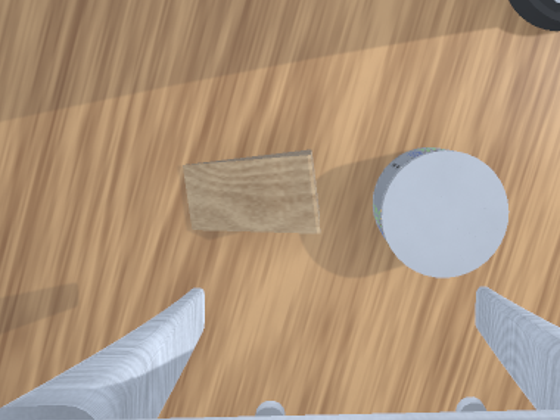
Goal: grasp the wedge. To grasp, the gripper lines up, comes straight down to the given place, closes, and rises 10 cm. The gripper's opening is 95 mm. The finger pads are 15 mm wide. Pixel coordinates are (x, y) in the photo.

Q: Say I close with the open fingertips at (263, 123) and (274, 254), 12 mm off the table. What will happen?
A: It's held firmly, and lifts cleanly.
